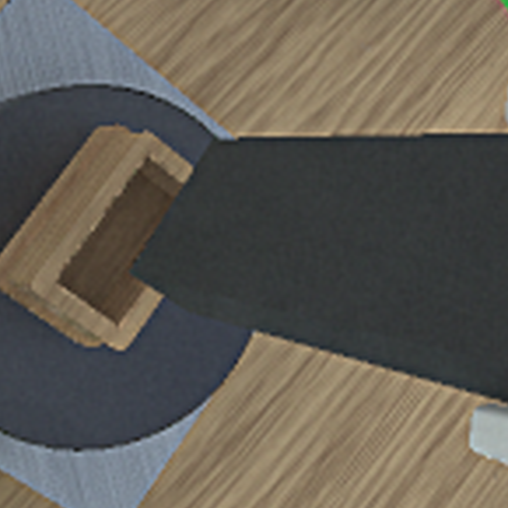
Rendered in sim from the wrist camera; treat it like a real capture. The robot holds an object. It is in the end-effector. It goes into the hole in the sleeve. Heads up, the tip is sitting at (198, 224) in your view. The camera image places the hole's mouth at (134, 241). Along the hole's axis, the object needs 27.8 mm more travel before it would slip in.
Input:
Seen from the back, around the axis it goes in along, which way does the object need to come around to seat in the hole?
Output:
Clockwise
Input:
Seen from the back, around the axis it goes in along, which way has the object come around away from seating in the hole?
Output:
Counterclockwise
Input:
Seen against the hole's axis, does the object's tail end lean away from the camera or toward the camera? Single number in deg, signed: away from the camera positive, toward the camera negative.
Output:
1
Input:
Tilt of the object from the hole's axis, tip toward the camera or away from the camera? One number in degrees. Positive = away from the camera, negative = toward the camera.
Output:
-1
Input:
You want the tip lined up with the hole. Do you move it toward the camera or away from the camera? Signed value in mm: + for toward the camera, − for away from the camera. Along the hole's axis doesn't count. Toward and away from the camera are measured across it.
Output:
3.1
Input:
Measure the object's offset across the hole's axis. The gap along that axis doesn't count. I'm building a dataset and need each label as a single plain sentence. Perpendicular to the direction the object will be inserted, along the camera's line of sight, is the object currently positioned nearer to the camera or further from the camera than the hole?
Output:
It is positioned further from the camera.
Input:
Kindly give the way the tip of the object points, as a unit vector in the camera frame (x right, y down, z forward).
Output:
[-0.55, -0.06, 0.83]
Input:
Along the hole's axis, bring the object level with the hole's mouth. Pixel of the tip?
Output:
(151, 218)
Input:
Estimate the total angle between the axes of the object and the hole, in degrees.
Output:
1°
